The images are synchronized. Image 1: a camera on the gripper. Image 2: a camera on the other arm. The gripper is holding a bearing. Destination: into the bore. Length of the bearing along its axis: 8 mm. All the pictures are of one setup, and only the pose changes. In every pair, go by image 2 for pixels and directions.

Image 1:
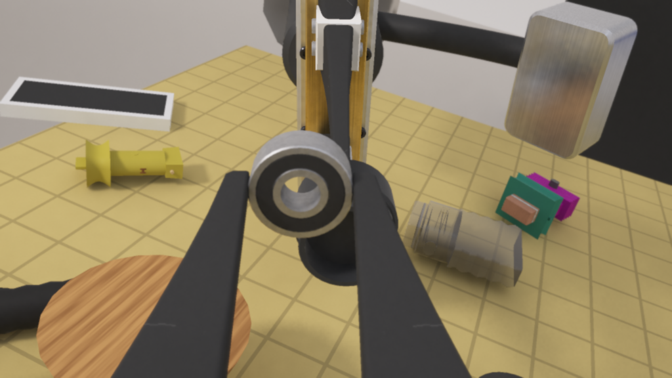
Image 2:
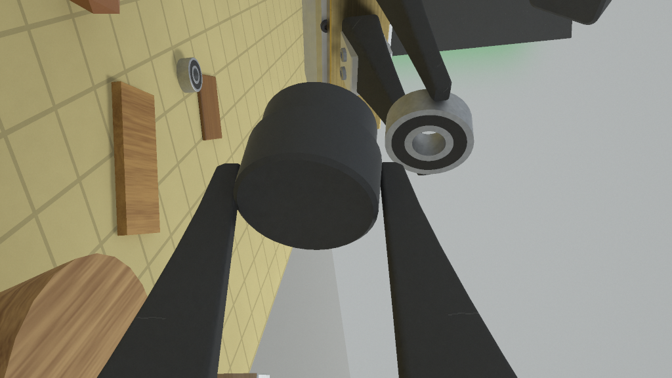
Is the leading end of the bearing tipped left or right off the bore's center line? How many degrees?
0.0 deg
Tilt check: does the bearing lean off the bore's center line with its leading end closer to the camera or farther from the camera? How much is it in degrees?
farther, 0.3 deg
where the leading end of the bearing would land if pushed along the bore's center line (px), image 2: (429, 172)
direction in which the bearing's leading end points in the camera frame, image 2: [-0.11, 0.74, -0.67]
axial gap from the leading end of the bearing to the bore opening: 10 mm

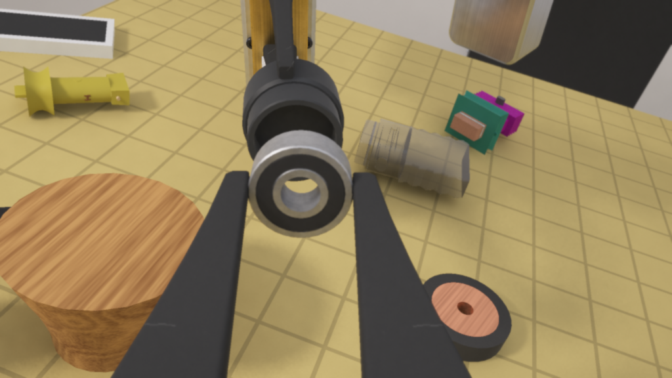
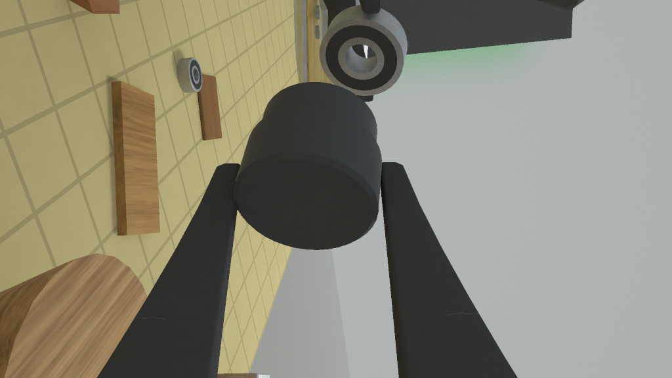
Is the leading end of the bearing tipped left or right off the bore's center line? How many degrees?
left, 6.7 deg
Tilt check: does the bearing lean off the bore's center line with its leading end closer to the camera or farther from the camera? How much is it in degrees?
closer, 4.2 deg
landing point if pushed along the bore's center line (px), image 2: (351, 129)
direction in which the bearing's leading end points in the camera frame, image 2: [-0.21, 0.66, -0.72]
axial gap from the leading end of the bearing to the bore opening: 27 mm

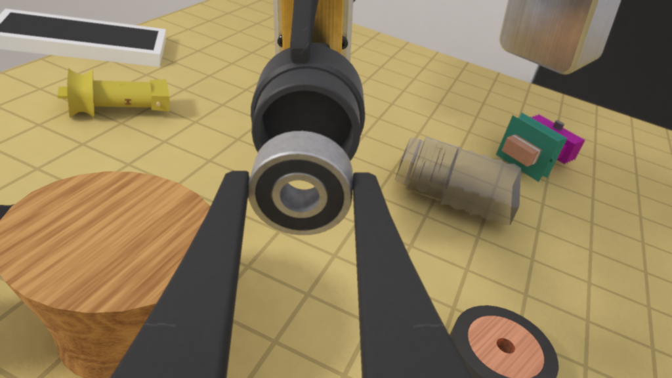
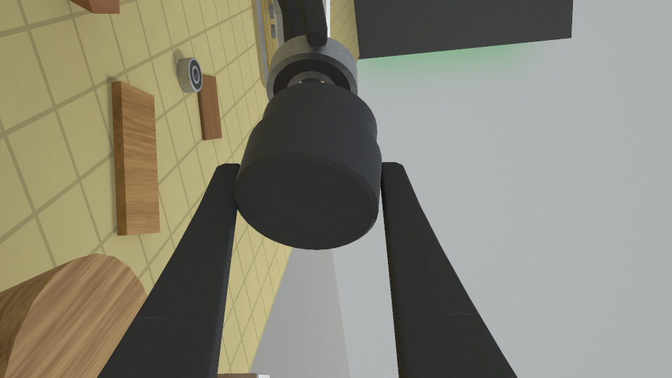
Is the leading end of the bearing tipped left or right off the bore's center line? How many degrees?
right, 4.1 deg
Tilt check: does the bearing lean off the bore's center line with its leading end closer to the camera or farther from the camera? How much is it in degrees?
closer, 2.8 deg
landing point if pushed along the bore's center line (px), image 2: (304, 126)
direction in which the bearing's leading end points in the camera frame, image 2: [-0.03, 0.72, -0.70]
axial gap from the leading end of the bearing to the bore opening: 12 mm

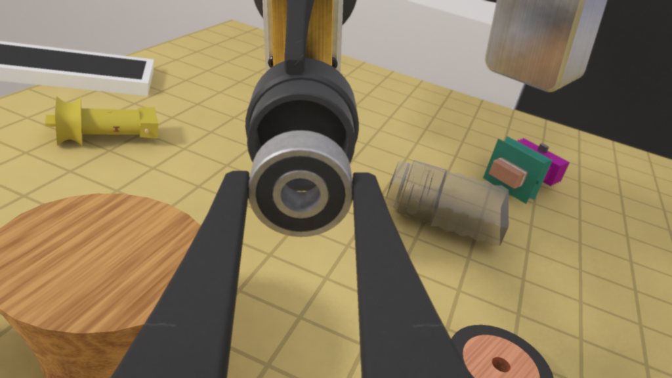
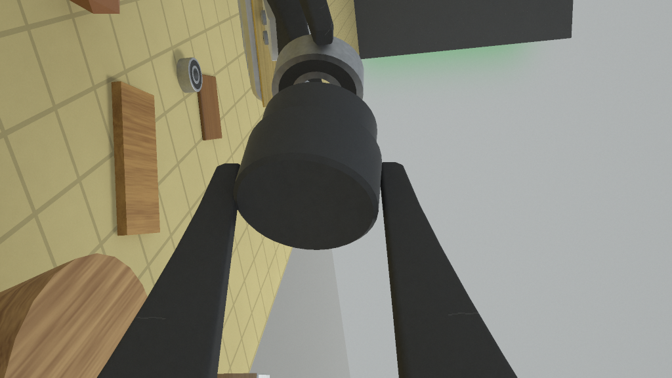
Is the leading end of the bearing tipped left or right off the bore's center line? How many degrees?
right, 3.1 deg
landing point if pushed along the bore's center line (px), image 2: (310, 125)
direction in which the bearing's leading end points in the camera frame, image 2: [-0.05, 0.74, -0.67]
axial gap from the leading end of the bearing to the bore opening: 12 mm

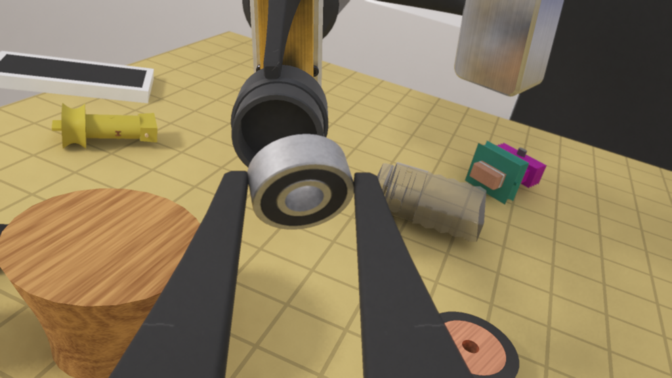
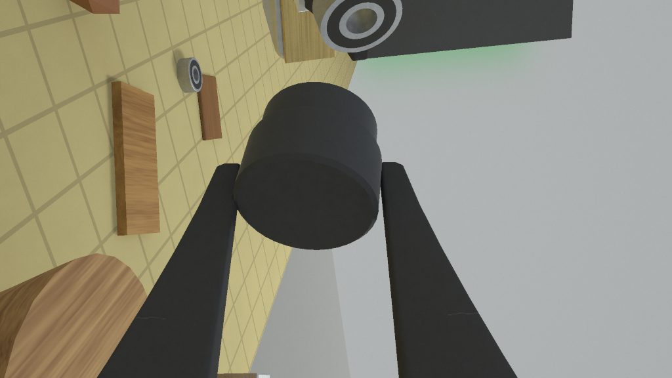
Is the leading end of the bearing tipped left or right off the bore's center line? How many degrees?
right, 23.5 deg
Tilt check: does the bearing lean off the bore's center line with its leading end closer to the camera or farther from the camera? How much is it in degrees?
farther, 10.5 deg
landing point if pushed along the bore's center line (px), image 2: (349, 106)
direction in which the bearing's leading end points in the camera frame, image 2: [0.28, 0.84, -0.47]
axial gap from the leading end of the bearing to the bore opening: 34 mm
